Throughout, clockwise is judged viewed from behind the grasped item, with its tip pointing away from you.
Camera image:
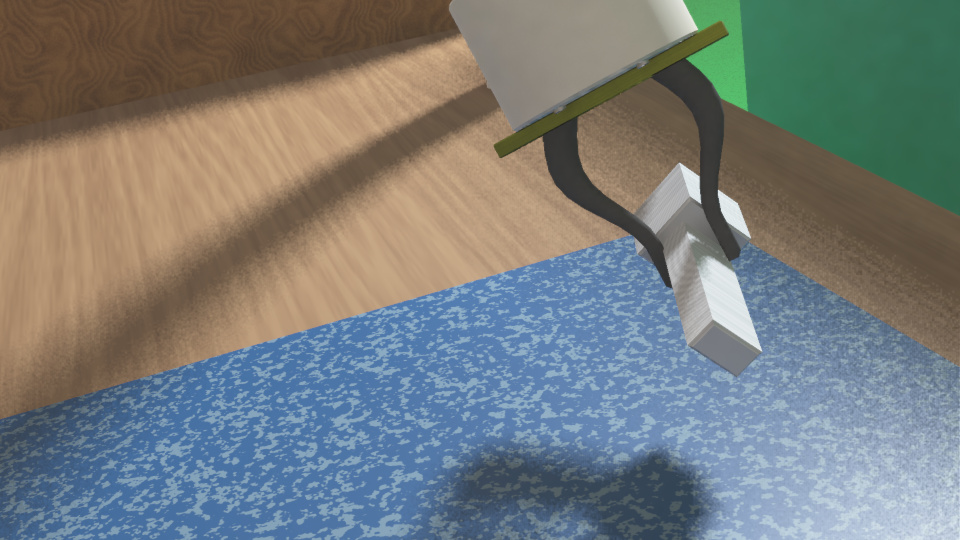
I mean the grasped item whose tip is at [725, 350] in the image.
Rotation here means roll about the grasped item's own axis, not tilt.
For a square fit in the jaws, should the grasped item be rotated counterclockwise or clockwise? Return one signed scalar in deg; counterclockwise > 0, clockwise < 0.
+22
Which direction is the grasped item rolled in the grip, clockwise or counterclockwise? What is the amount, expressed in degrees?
clockwise, 22°
